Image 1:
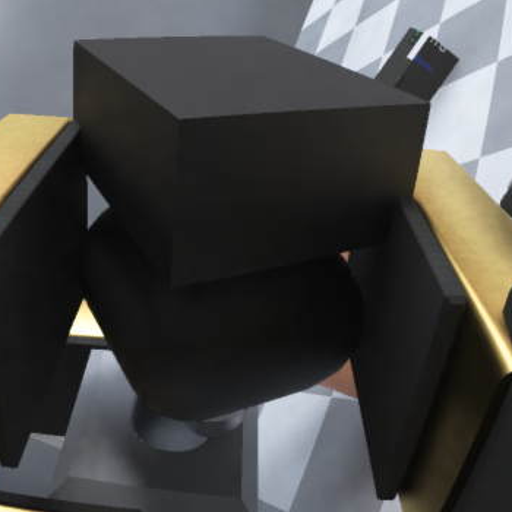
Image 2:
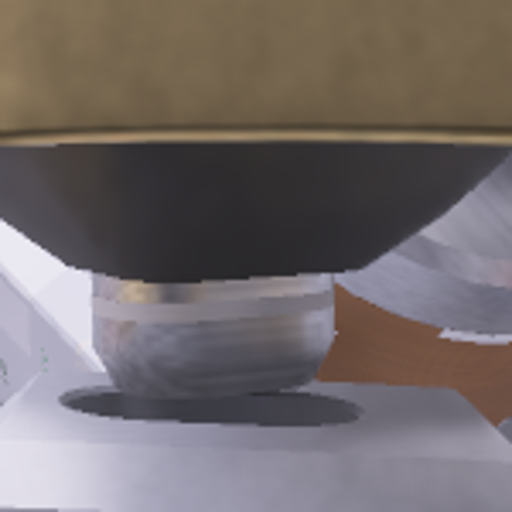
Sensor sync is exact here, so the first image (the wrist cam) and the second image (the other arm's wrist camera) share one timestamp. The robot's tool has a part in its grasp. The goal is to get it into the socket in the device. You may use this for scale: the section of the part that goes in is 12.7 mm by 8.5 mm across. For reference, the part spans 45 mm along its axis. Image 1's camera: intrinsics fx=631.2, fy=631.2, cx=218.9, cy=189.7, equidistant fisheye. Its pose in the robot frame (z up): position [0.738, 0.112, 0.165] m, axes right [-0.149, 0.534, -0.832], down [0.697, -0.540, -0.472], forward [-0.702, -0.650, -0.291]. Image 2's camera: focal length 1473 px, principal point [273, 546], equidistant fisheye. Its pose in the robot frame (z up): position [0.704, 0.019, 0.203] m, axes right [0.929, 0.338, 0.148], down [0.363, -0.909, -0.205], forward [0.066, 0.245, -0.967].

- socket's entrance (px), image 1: [174, 407]
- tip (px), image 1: [204, 409]
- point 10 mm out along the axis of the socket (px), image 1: [180, 351]
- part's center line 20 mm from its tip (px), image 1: [215, 280]
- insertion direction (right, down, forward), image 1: [-0.11, 0.89, 0.45]
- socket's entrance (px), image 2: [211, 403]
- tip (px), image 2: [214, 382]
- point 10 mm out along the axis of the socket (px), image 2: [221, 200]
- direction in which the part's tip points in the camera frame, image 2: [0.00, 0.95, 0.30]
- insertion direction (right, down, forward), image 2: [-0.05, 0.96, 0.26]
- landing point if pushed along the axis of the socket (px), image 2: [214, 391]
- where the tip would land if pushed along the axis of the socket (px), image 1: [203, 411]
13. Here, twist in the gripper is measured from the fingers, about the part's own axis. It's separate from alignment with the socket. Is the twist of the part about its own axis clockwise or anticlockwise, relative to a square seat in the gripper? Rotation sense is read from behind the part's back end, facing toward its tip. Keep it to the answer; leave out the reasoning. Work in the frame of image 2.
anticlockwise
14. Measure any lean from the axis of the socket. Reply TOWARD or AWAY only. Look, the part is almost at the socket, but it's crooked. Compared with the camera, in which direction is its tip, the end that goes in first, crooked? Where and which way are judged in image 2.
AWAY
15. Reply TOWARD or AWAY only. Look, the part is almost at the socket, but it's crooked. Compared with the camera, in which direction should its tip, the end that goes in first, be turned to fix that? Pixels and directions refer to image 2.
TOWARD
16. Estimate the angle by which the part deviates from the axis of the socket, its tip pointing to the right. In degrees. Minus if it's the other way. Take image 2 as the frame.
3
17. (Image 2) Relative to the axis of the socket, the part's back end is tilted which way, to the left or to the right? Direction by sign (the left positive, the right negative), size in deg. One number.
3
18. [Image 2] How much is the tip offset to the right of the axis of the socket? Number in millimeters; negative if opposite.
0
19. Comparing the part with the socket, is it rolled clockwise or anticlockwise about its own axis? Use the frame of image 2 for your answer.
anticlockwise
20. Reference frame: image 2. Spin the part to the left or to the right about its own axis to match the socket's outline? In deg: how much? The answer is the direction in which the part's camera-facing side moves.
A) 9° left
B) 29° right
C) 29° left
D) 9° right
C
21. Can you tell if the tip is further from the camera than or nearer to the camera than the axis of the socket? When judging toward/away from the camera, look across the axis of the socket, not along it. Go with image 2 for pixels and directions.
further
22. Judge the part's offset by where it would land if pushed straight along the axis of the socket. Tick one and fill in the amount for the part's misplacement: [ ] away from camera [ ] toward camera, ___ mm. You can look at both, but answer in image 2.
Away from camera, 4 mm
